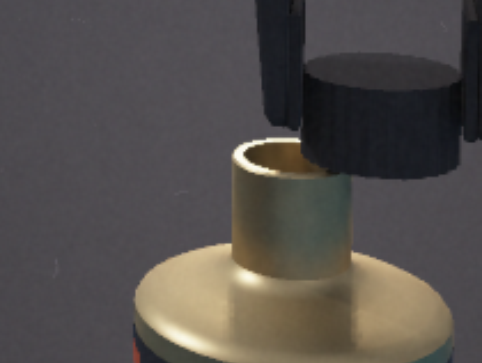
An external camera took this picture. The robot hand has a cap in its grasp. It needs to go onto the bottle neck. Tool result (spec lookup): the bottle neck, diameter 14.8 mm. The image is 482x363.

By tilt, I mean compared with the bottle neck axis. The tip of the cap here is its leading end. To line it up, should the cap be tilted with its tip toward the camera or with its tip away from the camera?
Tilt it 1.8° with its tip away from the camera.

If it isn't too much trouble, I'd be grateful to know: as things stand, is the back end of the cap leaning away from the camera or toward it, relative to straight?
Away
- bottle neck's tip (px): (292, 156)
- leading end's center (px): (379, 156)
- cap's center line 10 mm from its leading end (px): (381, 78)
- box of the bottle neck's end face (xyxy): [232, 138, 352, 176]
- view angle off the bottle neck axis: 71.2°
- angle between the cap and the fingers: 1.8°
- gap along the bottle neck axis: 0.5 mm
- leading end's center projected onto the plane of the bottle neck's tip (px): (379, 159)
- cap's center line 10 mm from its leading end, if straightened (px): (381, 79)
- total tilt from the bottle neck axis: 1.8°
